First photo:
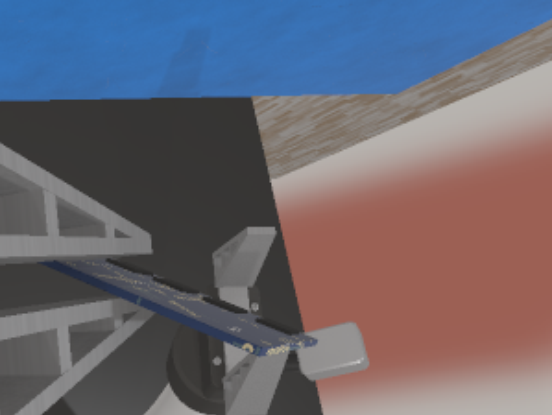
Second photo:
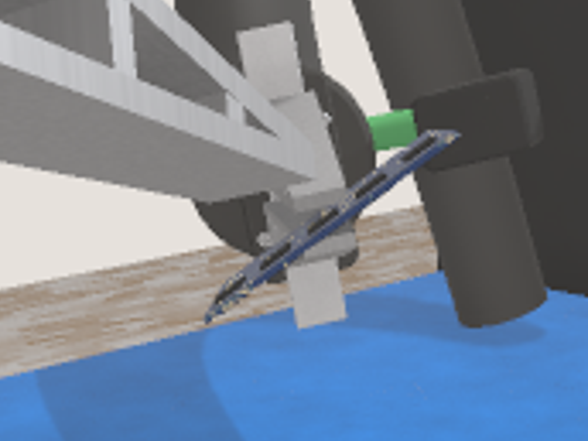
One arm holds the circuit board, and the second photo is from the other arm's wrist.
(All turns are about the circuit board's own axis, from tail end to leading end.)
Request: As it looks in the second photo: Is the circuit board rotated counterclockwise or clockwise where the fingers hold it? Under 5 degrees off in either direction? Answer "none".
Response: Counterclockwise
